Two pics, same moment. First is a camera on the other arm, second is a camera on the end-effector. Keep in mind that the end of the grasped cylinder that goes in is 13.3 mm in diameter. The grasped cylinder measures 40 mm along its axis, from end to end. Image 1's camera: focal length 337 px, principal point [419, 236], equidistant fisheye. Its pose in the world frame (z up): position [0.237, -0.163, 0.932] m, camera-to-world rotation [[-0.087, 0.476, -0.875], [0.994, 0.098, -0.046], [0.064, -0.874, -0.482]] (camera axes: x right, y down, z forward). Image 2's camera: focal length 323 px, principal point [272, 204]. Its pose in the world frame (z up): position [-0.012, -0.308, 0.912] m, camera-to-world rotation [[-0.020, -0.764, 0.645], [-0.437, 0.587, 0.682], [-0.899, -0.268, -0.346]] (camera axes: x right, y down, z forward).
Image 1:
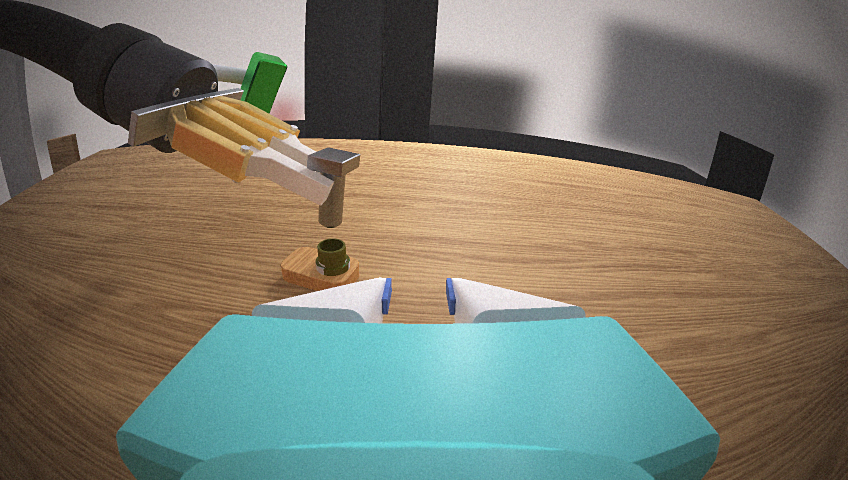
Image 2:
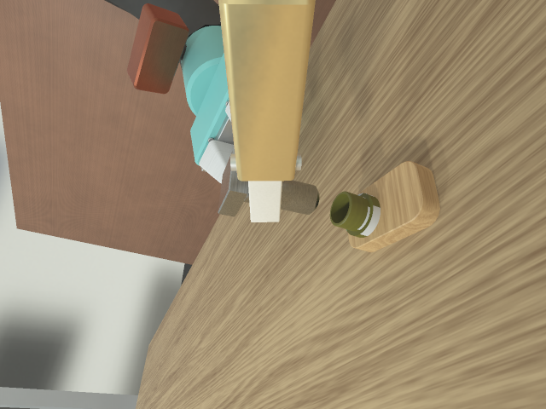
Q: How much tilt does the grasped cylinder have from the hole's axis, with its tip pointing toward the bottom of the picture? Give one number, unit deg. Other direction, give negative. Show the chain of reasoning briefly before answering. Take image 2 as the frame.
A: Tip at [314, 200]
30 mm back along its center line: [248, 186]
If it were straight, that would be at [251, 180]
The difference has a component of 6.2 px toward the bottom of the picture
At about 2.46 px/mm, that's 6.2 / 2.46 = 2.5 mm
Its rear end leans asin(2.5 / 30) = 5° that way, so its tip points toward the top of the picture
So: -5
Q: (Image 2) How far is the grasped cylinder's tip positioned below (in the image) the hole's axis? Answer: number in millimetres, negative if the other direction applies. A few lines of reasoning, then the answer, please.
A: Tip at [314, 200], hole at [339, 208]
Gap along the axis ≈ 13.3 mm
Pushed straight in, it lands at [339, 208]
Its miss has a component of 0.4 px toward the bottom of the picture
Scale that way ≈ 2.22 px/mm
Offset = 0.4 / 2.22 = 0.2 mm
So: +0.2
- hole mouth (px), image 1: [331, 245]
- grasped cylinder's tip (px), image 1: [330, 224]
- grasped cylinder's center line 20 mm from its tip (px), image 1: [331, 190]
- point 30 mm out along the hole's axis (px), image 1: [328, 196]
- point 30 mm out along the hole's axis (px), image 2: [280, 189]
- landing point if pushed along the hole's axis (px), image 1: [331, 244]
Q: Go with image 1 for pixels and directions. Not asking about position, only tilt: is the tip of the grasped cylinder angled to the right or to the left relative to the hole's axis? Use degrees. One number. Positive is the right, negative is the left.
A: -6
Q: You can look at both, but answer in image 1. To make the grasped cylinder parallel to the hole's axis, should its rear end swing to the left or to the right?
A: left
